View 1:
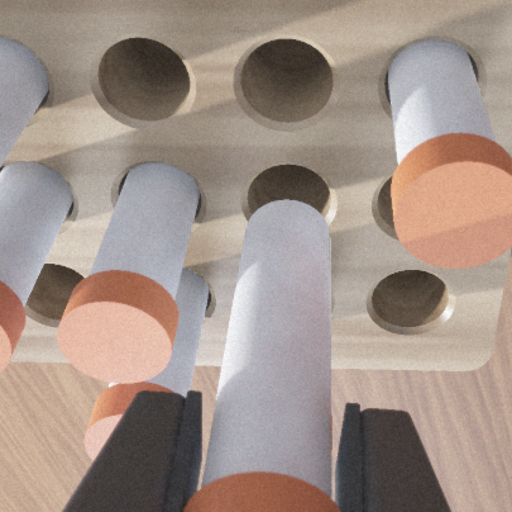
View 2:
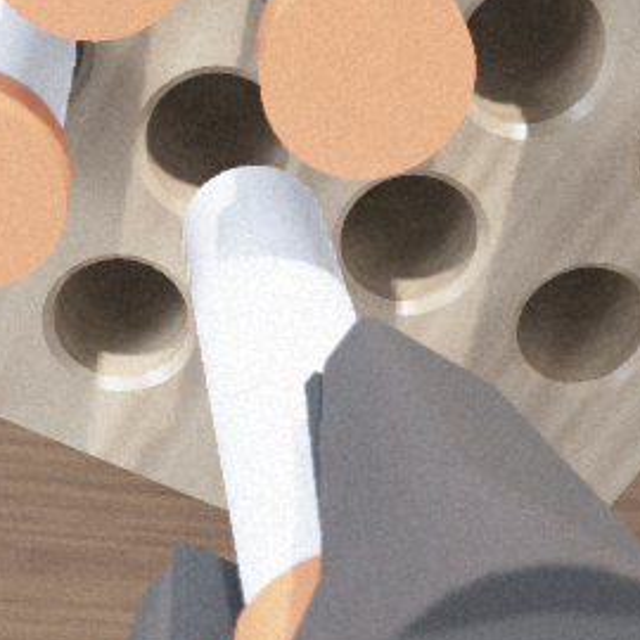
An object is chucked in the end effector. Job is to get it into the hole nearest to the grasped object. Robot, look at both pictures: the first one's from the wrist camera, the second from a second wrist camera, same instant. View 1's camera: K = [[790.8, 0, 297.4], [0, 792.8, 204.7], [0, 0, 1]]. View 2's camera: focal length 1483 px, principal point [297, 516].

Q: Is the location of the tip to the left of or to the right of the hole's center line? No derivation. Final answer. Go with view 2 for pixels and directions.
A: right
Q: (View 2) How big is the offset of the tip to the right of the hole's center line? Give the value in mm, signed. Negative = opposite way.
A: 2.5
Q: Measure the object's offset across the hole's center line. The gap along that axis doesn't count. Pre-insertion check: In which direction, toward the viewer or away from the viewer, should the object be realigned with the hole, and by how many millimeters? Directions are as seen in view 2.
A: Toward the viewer, 2.1 mm
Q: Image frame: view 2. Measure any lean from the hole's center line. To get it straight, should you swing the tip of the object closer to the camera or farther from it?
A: farther
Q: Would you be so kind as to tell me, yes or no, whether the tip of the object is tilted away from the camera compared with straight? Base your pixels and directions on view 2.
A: No
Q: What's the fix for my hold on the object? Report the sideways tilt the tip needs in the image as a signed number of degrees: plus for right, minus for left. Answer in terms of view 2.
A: 5°
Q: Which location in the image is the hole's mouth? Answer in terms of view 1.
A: [288, 203]
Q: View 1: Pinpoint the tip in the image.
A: [287, 233]
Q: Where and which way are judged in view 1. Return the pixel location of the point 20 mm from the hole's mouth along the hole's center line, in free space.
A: [282, 287]
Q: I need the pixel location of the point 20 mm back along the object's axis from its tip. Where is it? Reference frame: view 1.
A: [280, 318]
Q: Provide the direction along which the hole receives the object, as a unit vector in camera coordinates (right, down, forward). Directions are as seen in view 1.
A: [0.04, -0.58, 0.81]
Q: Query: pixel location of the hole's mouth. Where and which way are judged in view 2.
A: [218, 148]
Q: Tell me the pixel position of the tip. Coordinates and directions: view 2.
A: [251, 225]
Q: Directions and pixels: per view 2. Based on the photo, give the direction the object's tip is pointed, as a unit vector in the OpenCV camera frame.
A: [-0.15, -0.64, 0.75]
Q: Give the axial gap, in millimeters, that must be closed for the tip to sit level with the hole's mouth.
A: 12.0 mm
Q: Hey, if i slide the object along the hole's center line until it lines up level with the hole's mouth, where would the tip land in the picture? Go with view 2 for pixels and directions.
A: [246, 167]
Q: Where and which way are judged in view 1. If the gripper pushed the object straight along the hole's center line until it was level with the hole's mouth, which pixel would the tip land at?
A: [291, 186]
